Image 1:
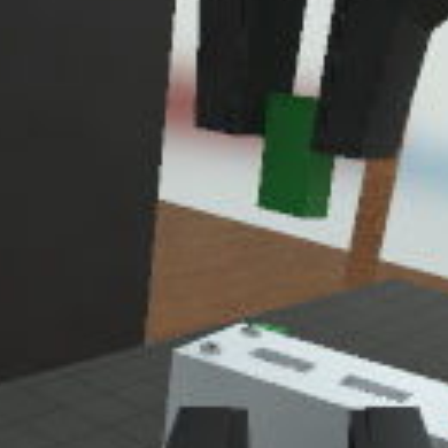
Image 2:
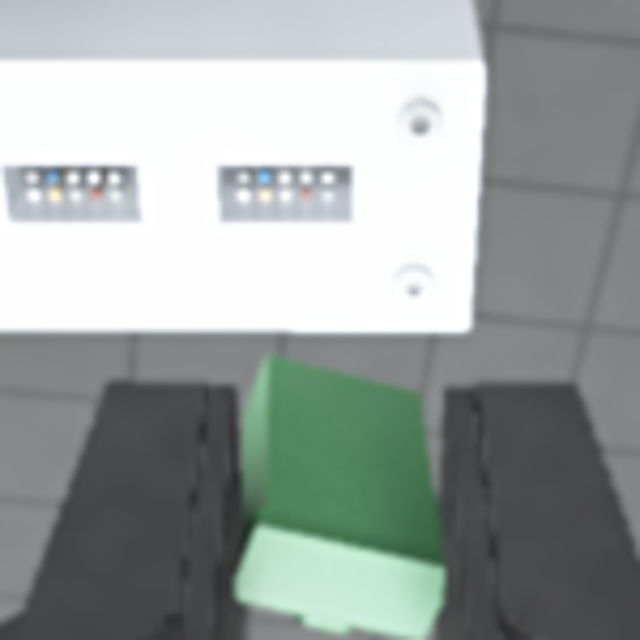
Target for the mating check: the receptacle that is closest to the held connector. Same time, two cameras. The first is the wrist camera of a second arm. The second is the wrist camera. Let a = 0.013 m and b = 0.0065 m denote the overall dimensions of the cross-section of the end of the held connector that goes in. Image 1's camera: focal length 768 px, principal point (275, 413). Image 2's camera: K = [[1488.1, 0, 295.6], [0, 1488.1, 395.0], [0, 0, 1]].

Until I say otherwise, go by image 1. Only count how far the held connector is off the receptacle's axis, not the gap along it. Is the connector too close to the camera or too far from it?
Too far
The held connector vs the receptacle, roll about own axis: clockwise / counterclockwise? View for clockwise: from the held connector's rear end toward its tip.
clockwise
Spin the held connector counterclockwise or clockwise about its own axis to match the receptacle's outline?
counterclockwise
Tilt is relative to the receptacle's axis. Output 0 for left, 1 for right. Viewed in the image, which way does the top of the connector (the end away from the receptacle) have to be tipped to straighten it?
1
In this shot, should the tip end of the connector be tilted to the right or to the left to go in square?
It should be tilted to the left.
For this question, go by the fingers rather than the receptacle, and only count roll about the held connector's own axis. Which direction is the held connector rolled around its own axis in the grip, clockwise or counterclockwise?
clockwise
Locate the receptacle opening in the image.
(282, 359)
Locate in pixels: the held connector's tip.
(291, 213)
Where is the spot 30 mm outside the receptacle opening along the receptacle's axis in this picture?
(307, 213)
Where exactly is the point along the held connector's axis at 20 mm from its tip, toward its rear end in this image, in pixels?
(304, 104)
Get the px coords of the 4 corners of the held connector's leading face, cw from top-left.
(257, 207), (279, 207), (326, 218), (304, 219)
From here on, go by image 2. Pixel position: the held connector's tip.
(331, 401)
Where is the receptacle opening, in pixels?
(285, 194)
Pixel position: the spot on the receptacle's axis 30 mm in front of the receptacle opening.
(272, 377)
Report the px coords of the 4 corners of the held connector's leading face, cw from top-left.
(267, 351), (420, 390), (392, 450), (243, 413)
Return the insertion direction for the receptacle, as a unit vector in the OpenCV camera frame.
[0.03, -0.59, 0.80]
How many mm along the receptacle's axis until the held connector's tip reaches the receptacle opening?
28.8 mm
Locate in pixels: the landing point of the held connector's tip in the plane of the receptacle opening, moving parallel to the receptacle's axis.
(333, 224)
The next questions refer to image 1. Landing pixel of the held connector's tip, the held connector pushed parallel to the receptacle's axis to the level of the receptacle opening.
(269, 350)
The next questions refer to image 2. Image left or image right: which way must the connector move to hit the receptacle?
Image left
